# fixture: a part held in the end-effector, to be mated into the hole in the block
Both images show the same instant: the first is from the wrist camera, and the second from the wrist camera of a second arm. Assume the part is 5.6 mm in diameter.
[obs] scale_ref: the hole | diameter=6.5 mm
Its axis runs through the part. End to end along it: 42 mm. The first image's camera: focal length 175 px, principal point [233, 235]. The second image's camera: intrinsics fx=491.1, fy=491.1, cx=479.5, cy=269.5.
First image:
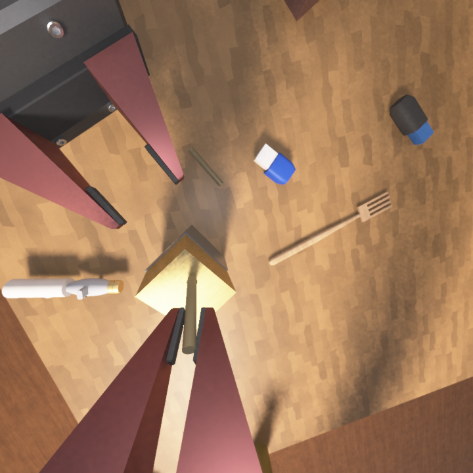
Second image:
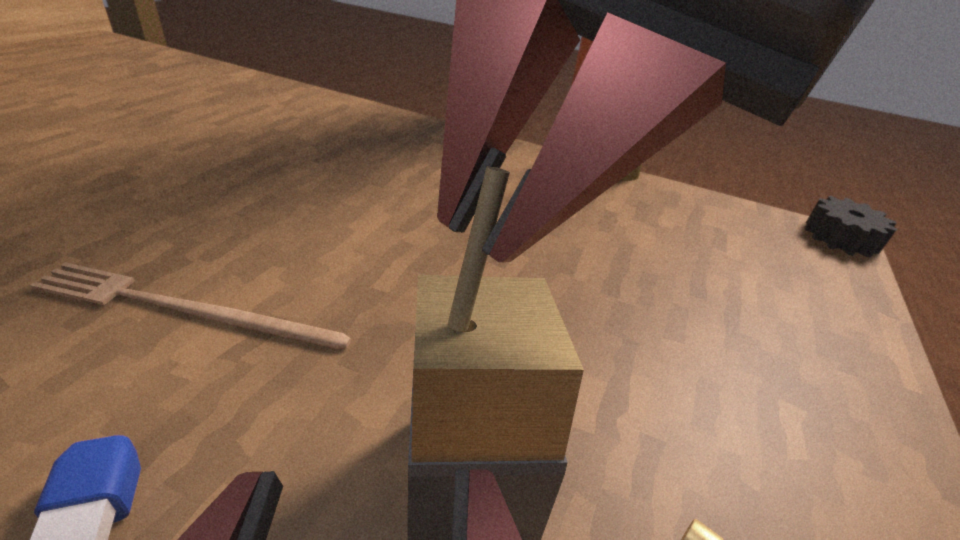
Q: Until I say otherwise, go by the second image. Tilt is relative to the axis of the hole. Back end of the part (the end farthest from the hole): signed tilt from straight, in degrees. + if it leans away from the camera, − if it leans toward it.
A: 6.6°
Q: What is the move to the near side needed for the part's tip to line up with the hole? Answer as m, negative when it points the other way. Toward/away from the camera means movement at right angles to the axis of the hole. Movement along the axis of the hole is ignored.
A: -0.0021
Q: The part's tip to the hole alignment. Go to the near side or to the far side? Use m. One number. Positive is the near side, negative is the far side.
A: -0.0021
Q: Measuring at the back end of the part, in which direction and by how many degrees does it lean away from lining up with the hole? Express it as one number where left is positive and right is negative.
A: -9.5°
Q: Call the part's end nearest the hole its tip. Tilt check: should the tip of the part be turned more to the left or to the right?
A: right
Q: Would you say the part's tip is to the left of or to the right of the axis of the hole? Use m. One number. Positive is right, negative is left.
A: -0.0018
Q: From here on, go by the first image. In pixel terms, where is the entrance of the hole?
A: [192, 282]
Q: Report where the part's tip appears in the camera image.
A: [192, 278]
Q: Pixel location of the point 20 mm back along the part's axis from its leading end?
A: [191, 306]
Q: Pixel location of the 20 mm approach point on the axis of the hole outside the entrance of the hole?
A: [193, 303]
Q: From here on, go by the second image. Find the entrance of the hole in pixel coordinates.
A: [464, 325]
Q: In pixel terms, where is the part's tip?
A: [457, 326]
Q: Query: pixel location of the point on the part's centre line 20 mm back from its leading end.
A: [476, 255]
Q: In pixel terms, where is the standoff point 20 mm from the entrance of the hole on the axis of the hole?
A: [469, 257]
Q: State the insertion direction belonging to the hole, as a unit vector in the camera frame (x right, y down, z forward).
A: [-0.08, 0.89, 0.45]
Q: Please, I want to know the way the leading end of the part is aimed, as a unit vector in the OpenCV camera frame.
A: [-0.24, 0.91, 0.34]
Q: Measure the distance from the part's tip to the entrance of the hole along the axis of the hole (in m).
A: 0.0010
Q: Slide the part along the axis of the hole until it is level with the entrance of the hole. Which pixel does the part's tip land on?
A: [457, 329]
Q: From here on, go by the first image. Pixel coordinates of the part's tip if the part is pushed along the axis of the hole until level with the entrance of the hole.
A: [192, 278]
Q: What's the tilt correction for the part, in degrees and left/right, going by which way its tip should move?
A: 3.4° left
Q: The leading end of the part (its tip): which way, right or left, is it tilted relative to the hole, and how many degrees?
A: Right, 3.4°
